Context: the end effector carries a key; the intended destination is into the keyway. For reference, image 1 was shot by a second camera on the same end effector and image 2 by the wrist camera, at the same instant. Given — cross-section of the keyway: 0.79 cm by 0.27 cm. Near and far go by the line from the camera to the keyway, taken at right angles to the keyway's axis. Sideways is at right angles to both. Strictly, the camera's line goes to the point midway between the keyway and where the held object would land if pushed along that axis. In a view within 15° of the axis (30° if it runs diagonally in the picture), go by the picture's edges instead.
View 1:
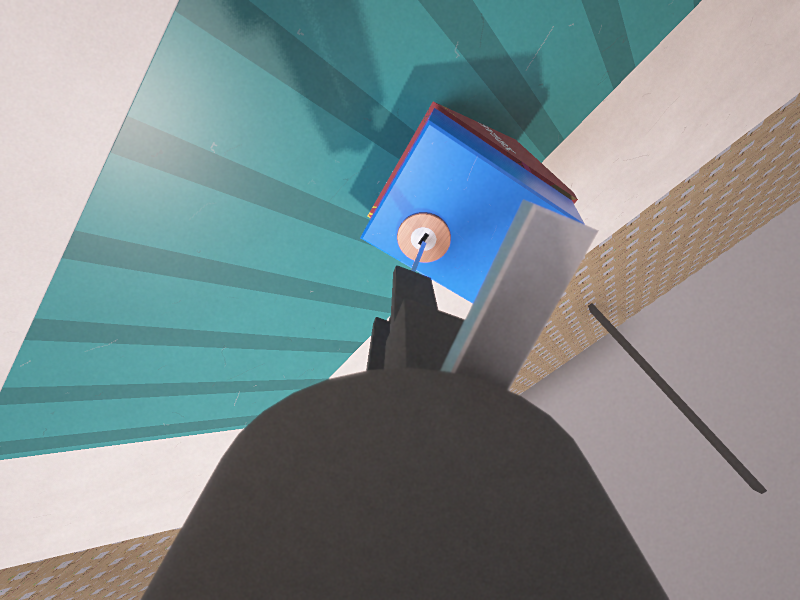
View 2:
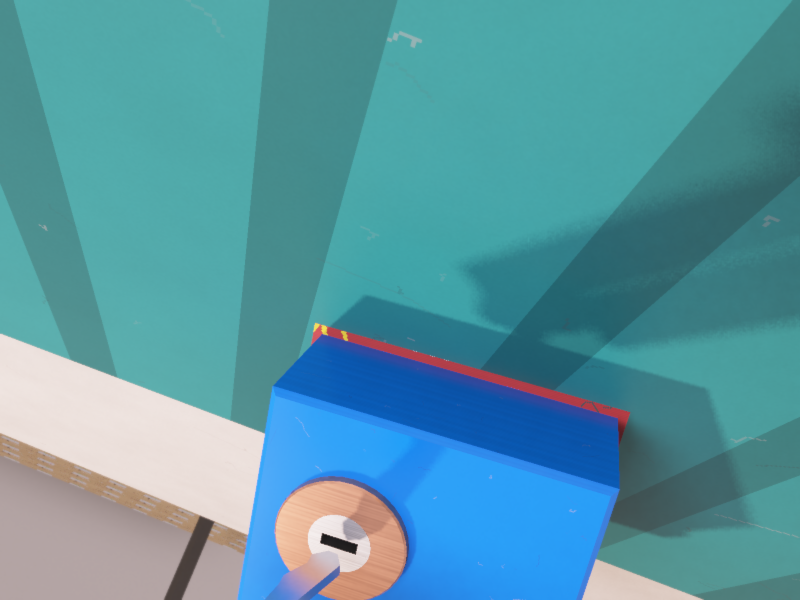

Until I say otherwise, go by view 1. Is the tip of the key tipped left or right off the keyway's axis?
Right
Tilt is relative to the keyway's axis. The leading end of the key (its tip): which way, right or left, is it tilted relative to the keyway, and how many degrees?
Right, 6.4°
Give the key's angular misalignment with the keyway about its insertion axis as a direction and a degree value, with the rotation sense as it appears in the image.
anticlockwise 10.0 deg
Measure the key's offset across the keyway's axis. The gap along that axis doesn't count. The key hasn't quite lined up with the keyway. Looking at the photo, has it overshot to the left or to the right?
It has overshot to the right.
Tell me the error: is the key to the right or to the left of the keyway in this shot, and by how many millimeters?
To the right, 0.7 millimeters
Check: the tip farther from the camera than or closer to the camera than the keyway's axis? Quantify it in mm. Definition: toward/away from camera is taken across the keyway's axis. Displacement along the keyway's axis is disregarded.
0.2 mm farther
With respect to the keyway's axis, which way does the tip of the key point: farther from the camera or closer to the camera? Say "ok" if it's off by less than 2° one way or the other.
Closer
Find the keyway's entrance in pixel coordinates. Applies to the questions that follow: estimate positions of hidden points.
[423, 239]
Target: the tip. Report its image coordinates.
[423, 243]
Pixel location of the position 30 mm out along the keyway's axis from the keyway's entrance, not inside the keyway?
[417, 267]
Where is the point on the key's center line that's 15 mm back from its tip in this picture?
[416, 262]
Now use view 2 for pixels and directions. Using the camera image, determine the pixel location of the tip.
[332, 557]
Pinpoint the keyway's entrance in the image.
[338, 543]
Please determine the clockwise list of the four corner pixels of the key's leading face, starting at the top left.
[328, 550], [337, 554], [337, 563], [328, 560]
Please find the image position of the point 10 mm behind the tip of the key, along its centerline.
[303, 580]
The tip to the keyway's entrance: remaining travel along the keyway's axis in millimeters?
3.8 mm
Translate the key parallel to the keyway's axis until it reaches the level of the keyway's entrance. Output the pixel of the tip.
[338, 546]
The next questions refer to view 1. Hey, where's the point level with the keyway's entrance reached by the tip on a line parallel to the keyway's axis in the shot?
[424, 239]
